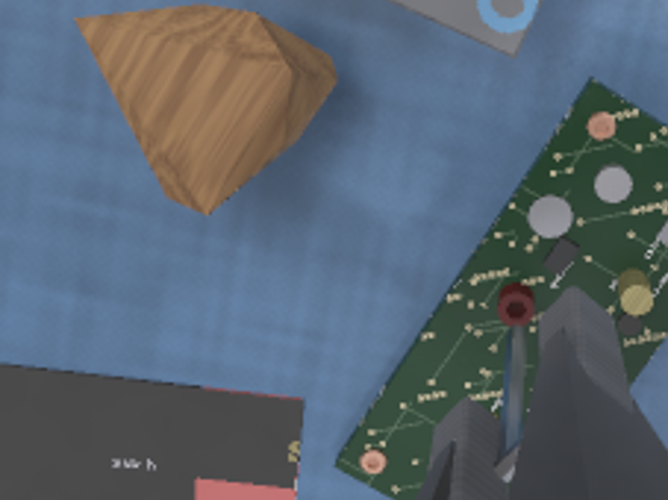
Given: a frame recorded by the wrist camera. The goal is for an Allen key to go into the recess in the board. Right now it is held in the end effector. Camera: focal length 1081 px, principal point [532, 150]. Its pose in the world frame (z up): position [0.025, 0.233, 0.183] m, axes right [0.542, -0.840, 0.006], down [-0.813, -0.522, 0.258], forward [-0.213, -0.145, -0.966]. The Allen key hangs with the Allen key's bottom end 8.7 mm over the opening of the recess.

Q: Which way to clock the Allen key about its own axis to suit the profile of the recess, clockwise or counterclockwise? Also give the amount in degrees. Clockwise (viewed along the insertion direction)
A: Hard to tell from this view: somewhere between 7 deg clockwise and 34 deg counterclockwise. A closer look or another angle would help.
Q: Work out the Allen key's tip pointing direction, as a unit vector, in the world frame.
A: [0.05, 0.01, -1.00]
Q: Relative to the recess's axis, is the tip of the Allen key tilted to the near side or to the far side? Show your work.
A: Tip at [516, 332]
30 mm back along its center line: [510, 432]
If it were straight, that would be at [515, 423]
The difference has a component of 9.7 px to the far side
At about 6.48 px/mm, that's 9.7 / 6.48 = 1.5 mm
Its back end leans asin(1.5 / 30) = 3° that way, so its tip points to the near side
So: near side
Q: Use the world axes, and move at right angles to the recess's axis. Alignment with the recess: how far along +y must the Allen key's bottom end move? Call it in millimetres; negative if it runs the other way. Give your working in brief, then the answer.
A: Move right ≈ -0.2 mm, along [0.52, -0.85, 0.00]
Move to the far side ≈ -0.1 mm, along [-0.85, -0.52, 0.00]
y: -0.2 × -0.85 + -0.1 × -0.52 = 0.2 mm
So: +0.2
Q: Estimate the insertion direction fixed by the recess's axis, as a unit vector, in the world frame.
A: [0.00, 0.00, -1.00]
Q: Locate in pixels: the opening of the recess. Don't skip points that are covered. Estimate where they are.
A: [516, 310]
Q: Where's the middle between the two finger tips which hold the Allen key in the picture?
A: [522, 375]
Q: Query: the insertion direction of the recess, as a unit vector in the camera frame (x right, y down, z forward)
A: [-0.01, -0.26, 0.97]
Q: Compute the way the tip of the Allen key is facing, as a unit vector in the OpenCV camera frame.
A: [0.01, -0.31, 0.95]
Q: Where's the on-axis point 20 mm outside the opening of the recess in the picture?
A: [515, 361]
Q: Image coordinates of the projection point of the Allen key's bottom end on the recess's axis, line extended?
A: [515, 331]
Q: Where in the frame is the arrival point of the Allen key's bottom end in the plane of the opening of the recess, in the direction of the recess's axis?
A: [517, 310]
